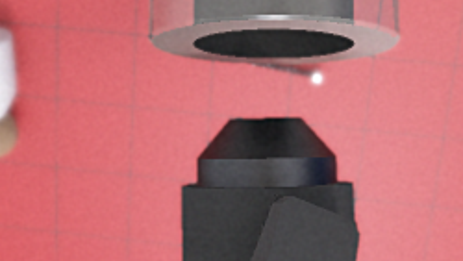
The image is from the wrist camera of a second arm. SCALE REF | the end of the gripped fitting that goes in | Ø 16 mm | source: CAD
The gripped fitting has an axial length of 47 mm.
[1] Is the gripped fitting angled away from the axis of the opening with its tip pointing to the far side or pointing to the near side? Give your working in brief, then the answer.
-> If it were straight, the gripped fitting would be seen about 84° from end-on
It's seen about 89° from end-on
Its rear end leans 89 - 84 = 5° to the far side, so its tip points to the near side
=> Near side

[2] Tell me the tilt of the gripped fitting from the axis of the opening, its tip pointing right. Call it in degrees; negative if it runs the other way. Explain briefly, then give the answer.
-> Tip at (265, 117)
10 mm back along its center line: (267, 207)
If it were straight, that would be at (265, 207)
The difference has a component of 2.2 px right
At about 8.95 px/mm, that's 2.2 / 8.95 = 0.2 mm
Its rear end leans asin(0.2 / 10) = 1° that way, so its tip points left
=> -1

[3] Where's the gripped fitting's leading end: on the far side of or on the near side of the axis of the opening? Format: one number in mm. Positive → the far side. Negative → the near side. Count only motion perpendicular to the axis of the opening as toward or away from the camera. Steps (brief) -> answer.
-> Tip at (265, 117), opening at (273, 45)
Gap along the axis ≈ 7.7 mm
Pushed straight in, it lands at (265, 50)
Its miss has a component of 5.9 px to the far side
Scale that way ≈ 1.6 px/mm
Offset = 5.9 / 1.6 = 3.7 mm
=> +3.7
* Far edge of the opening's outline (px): (273, 58)
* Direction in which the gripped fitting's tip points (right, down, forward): [-0.02, -0.99, 0.14]
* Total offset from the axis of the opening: 3.8 mm
